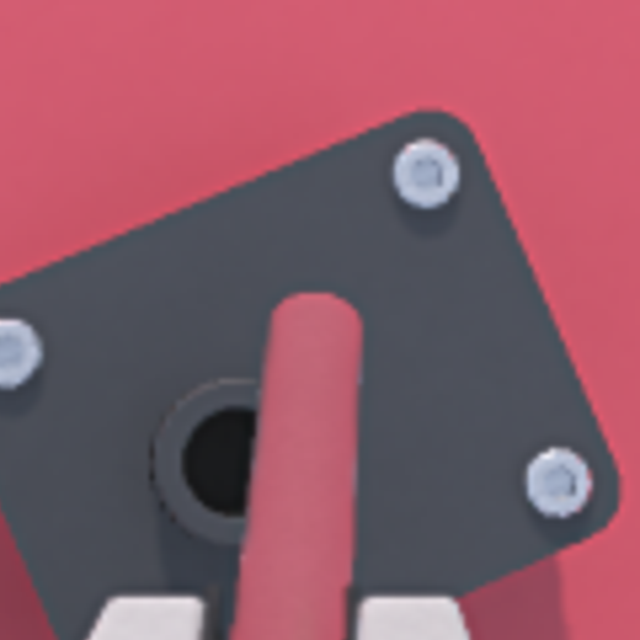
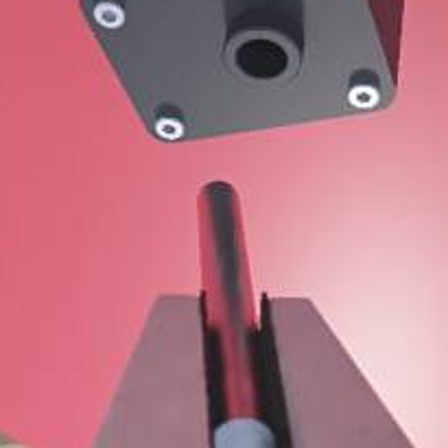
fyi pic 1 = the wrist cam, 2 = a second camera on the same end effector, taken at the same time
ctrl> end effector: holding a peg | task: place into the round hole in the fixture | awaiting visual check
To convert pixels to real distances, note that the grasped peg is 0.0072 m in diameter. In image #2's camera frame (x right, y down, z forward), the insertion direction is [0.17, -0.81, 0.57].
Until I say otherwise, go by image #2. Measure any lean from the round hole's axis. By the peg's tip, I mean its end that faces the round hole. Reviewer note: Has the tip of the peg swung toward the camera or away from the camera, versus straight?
The tip has swung 29° away from the camera.
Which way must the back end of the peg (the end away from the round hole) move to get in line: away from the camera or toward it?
Away from the camera
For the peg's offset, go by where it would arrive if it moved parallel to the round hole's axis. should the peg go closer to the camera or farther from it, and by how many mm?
closer to the camera, 10 mm
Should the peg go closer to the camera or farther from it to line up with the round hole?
Closer
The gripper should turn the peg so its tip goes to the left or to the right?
So the tip goes to the right.
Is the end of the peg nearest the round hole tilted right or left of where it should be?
left
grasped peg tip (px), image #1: [315, 335]
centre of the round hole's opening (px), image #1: [238, 462]
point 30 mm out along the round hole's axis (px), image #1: [276, 467]
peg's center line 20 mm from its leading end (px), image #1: [304, 469]
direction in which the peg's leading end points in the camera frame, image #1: [0.00, -0.41, 0.91]
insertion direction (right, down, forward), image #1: [-0.16, 0.07, 0.98]
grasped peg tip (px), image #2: [218, 200]
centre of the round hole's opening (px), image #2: [261, 59]
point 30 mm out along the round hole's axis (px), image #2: [237, 189]
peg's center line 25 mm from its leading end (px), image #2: [224, 261]
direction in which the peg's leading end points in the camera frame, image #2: [0.01, -0.45, 0.90]
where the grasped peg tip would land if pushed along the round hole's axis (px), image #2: [238, 97]
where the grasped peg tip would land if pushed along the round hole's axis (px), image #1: [279, 345]
